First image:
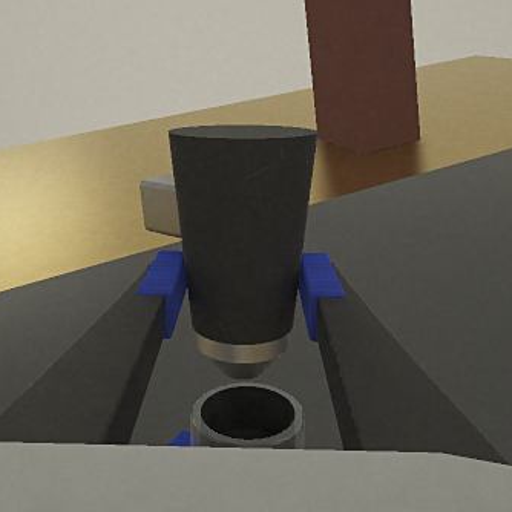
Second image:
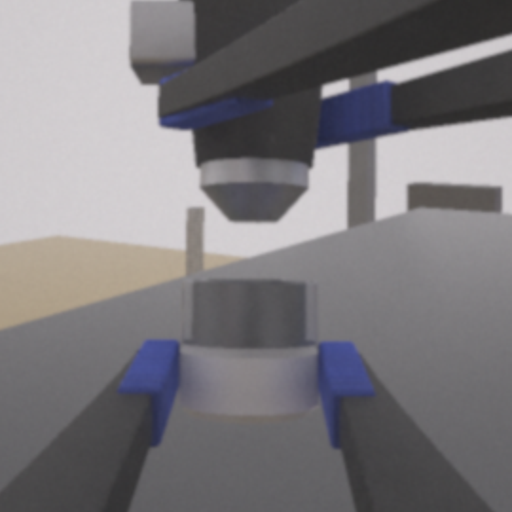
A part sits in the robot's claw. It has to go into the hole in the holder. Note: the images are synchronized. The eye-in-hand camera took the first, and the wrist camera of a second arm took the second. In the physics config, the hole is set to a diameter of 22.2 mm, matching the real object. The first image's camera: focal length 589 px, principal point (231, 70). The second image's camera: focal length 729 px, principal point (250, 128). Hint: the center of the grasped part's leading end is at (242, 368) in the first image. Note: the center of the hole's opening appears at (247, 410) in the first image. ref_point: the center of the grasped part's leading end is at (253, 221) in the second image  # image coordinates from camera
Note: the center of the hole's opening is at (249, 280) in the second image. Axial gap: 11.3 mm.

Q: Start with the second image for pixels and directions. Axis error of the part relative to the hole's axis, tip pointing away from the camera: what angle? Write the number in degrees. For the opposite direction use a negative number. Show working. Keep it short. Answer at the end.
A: If it were straight, the part would be seen about 94° from end-on
It's seen about 94° from end-on
Its tail end leans 94 - 94 = 0°
Answer: 0
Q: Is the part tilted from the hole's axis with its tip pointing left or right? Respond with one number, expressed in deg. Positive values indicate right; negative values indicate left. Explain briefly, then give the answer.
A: Tip at (253, 221)
30 mm back along its center line: (255, 73)
If it were straight, that would be at (255, 73)
The difference has a component of 0.0 px left
At about 4.91 px/mm, that's 0.0 / 4.91 = 0.0 mm
Its tail end leans asin(0.0 / 30) = 0° that way
Answer: 0
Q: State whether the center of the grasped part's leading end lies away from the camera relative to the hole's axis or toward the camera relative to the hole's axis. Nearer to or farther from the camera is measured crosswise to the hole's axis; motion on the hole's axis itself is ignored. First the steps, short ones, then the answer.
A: The second image: tip at (253, 221), hole at (249, 280)
The first image: tip at (242, 368), hole at (247, 410)
Let g be the gap along the axis, d the offset away from the second image's camera, and s the offset to the right in the second image
s ≈ 0.7 mm
In the second image it looks 11.2 mm out along the axis: 1.0 g + 0.01 d = 11.2
In the first image it looks -1.3 mm across the axis (right is positive): 0.59 d + 0.8 s = -1.3
Solving: g = 11.2 mm, d = -3.2 mm
Answer: toward
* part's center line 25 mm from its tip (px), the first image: (242, 260)
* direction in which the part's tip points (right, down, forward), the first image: [0.00, 1.00, -0.01]
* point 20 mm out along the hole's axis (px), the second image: (250, 179)
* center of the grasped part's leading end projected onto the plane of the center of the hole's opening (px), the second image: (253, 280)
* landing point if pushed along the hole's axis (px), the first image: (242, 417)
